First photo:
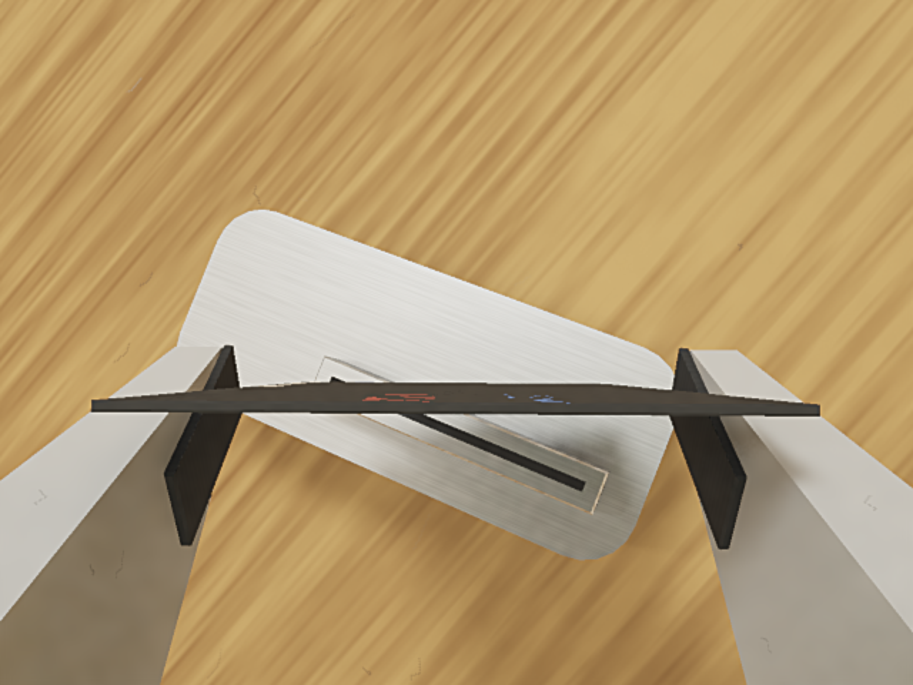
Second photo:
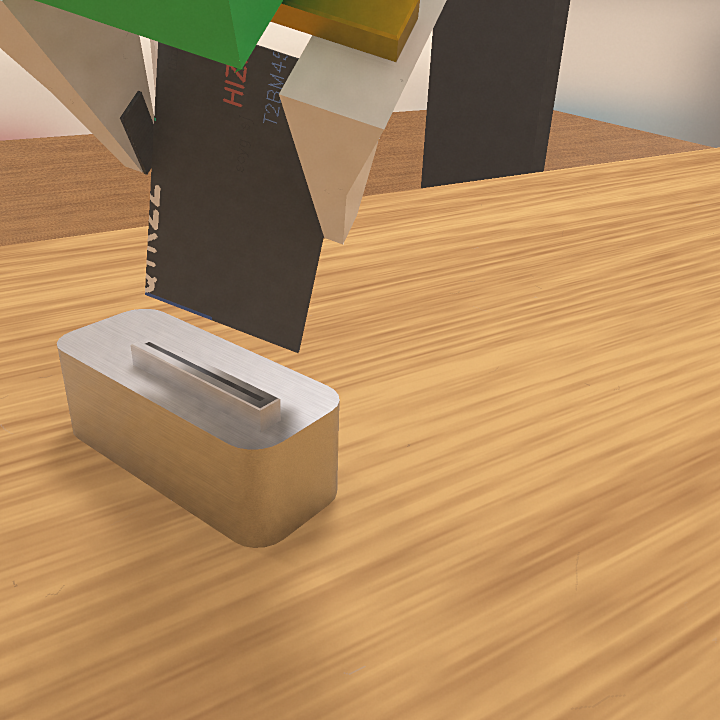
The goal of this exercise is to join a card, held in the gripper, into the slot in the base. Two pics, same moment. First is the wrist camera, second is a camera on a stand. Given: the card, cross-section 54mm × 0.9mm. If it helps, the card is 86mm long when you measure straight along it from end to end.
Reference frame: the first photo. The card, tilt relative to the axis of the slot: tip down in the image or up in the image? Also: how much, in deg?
4.8° up
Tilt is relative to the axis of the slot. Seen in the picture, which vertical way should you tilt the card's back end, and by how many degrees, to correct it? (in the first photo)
Up, 4.8°
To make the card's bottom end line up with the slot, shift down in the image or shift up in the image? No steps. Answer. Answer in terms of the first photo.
down
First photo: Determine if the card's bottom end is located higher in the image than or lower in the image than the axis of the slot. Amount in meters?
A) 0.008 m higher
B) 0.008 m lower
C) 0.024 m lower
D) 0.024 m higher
A
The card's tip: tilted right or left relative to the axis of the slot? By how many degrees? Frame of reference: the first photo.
12.4° left
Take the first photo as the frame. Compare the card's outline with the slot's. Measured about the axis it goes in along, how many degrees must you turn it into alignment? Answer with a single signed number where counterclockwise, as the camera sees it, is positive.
-21.3 degrees
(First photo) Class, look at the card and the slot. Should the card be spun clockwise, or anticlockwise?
clockwise
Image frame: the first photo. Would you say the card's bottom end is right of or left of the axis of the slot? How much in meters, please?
0.004 m right
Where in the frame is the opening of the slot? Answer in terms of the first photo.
(451, 431)
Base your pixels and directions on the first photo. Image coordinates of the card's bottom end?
(455, 385)
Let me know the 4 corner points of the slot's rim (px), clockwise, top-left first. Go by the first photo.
(333, 376), (584, 481), (580, 491), (329, 385)
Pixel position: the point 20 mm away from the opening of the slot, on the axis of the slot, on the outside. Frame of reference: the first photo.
(425, 430)
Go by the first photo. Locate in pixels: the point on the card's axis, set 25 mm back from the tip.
(455, 388)
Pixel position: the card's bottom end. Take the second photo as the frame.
(221, 323)
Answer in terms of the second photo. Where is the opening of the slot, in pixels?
(201, 369)
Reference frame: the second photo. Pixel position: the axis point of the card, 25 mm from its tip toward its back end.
(229, 255)
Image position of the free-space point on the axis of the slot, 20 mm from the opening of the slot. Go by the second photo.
(196, 312)
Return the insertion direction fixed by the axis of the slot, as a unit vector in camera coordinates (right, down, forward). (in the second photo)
[-0.04, 0.88, 0.47]
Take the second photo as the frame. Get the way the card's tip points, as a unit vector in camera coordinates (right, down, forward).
[-0.22, 0.79, 0.58]
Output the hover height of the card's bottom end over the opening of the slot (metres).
0.013
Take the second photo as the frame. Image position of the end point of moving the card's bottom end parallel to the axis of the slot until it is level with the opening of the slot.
(223, 359)
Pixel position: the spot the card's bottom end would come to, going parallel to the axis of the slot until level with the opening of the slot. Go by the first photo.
(470, 389)
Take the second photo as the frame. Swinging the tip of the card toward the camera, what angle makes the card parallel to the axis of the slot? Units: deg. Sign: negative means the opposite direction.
10.2
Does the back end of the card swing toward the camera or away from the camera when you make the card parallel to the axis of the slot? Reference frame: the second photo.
away
